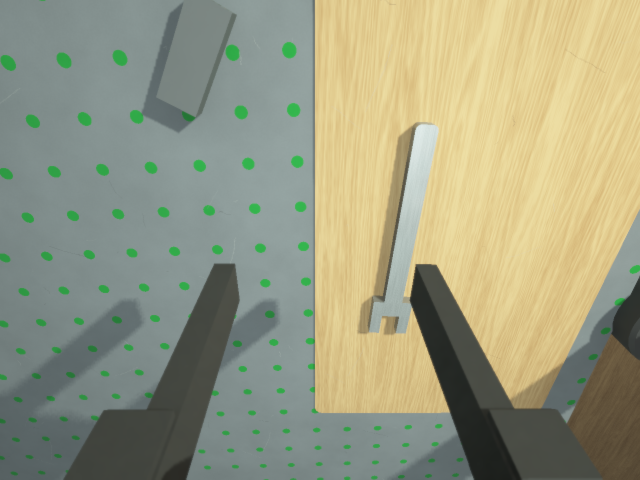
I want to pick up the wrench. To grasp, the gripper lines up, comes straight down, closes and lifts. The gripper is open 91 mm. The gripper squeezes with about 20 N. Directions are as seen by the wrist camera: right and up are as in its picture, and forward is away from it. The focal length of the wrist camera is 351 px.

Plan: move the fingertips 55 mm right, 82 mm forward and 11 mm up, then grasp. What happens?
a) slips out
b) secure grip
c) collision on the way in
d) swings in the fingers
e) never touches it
b

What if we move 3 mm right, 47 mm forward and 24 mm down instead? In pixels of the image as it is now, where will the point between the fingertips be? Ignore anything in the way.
[329, 309]

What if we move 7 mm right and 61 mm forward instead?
[334, 271]
